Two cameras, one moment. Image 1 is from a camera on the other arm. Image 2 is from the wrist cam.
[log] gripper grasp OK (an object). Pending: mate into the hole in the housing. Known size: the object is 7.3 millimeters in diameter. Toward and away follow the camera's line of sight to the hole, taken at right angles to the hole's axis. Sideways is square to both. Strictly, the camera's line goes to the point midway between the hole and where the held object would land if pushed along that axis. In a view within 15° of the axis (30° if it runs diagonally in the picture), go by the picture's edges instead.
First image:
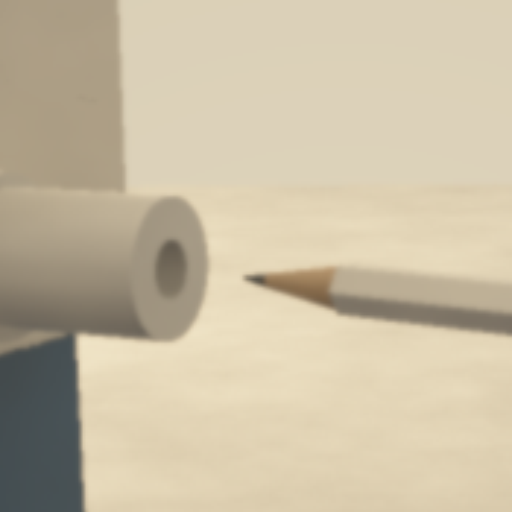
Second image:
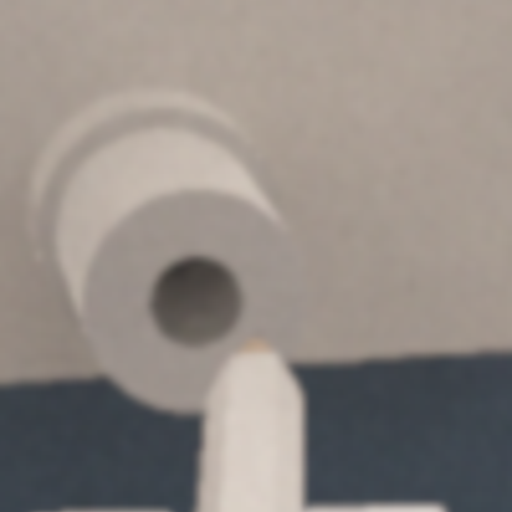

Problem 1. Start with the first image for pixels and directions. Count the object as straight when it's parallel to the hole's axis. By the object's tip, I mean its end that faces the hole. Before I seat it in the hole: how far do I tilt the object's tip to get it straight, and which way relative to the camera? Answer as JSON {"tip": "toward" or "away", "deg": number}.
{"tip": "toward", "deg": 8.5}

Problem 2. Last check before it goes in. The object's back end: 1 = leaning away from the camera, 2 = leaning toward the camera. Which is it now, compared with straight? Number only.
2

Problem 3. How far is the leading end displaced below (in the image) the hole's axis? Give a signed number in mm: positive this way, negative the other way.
0

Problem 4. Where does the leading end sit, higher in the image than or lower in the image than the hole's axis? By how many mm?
0 mm

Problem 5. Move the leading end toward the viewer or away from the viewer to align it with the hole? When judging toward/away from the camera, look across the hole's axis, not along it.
Toward

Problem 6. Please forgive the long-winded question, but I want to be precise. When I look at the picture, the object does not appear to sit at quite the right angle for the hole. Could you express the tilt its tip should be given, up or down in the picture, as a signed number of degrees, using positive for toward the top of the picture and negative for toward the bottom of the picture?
-1.6°

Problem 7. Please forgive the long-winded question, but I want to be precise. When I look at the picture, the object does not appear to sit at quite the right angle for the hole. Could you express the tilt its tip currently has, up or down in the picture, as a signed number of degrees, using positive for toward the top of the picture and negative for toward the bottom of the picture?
+1.6°
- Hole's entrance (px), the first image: (171, 269)
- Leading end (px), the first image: (245, 278)
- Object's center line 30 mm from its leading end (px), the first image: (432, 298)
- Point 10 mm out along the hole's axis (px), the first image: (235, 274)
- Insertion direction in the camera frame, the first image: [-0.89, -0.13, 0.43]
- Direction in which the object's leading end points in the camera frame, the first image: [-0.82, -0.17, 0.55]
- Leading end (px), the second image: (256, 338)
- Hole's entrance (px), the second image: (196, 302)
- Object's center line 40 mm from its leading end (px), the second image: (251, 483)
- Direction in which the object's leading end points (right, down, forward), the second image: [-0.01, -0.39, 0.92]
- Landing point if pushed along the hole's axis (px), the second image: (241, 311)
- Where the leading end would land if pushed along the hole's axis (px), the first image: (186, 273)

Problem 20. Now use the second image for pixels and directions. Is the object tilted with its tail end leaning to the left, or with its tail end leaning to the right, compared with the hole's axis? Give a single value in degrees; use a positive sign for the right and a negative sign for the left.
-7.8
